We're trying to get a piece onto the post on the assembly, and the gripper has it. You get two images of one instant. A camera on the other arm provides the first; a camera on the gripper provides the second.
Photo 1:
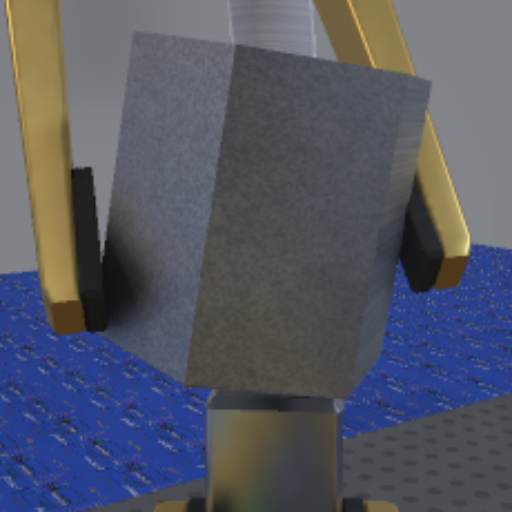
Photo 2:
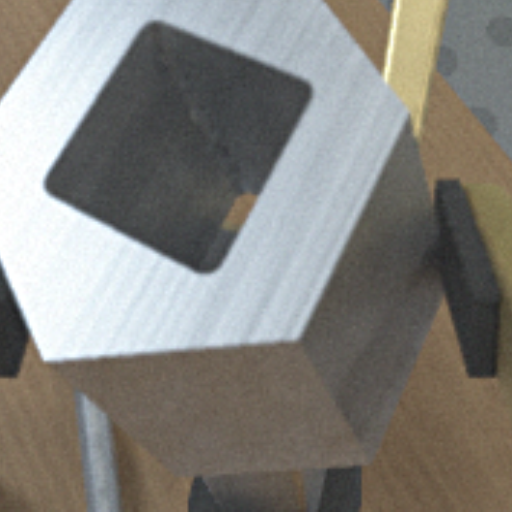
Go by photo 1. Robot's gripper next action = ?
Swing the piece's back end 9° left, pivoting on its leading end. Roll it 13° counterclockwise, as seen from its back end. Move the piece 3.5 mm right. Then guide it straight on.
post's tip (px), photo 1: (278, 378)
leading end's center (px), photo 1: (241, 346)
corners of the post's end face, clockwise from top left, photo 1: (229, 360), (334, 363), (333, 399), (214, 396)
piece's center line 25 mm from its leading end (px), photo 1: (283, 88)
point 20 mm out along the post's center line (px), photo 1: (278, 173)
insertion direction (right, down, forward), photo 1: [0.00, 0.99, 0.14]
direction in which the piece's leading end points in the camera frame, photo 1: [-0.16, 0.97, 0.16]
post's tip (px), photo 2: (231, 300)
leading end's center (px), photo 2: (271, 295)
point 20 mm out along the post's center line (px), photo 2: (207, 211)
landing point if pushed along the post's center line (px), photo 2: (273, 308)
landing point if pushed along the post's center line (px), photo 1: (241, 379)
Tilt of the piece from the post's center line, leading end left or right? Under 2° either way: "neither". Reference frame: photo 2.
right
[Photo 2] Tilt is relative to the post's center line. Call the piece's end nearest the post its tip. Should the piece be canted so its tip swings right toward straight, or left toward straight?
Left
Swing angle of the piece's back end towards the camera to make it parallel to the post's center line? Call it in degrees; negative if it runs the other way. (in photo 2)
5
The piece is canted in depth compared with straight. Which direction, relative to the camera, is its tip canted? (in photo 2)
Toward the camera
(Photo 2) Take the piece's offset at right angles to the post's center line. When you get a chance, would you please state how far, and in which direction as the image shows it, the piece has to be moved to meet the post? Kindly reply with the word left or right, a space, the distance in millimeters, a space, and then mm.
left 3.2 mm
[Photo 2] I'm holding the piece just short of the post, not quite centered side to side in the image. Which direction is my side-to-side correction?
Leftward.
